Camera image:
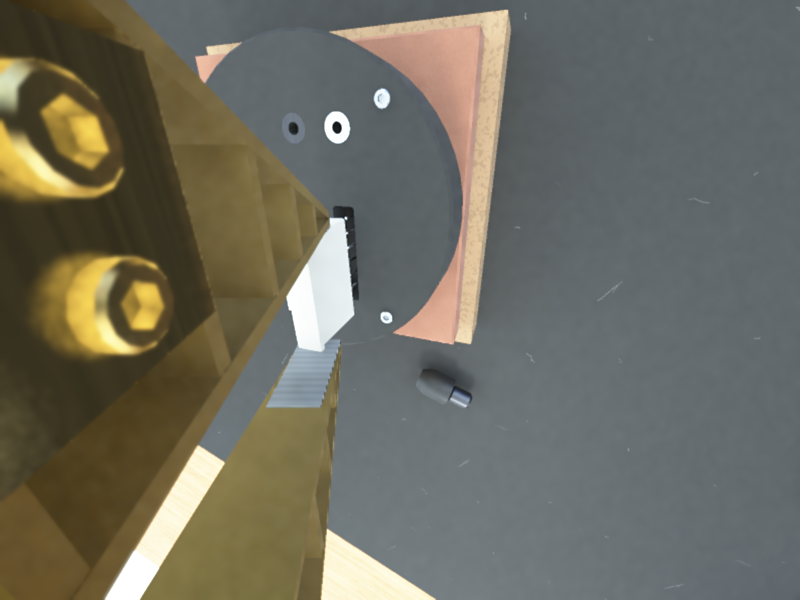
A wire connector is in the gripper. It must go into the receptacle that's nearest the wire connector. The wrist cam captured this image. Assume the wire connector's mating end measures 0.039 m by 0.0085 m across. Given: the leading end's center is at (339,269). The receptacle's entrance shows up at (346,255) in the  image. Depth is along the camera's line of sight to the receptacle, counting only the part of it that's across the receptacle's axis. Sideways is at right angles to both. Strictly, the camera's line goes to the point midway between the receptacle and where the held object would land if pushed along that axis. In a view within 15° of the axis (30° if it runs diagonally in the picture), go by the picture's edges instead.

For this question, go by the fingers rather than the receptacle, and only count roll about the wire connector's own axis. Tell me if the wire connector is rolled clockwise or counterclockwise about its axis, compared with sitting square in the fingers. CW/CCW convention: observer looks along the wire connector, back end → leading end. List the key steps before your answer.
Across its leading end, its midline runs from (334,218) to (345,314)
Square in the fingers, that would run from (335,218) to (343,313)
So it's rolled about 2° counterclockwise
Answer: counterclockwise
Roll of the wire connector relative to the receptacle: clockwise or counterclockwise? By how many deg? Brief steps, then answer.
Across its leading end, its midline runs from (334,218) to (345,314)
Matched to the receptacle, that would run from (335,218) to (343,313)
So it's rolled about 2° counterclockwise
Answer: counterclockwise, 2°
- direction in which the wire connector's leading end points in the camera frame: [0.32, -0.41, 0.86]
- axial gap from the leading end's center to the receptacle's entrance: 10.2 mm
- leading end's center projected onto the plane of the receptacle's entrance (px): (352,261)
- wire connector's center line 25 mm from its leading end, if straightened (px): (301,294)
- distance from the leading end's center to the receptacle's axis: 3.2 mm
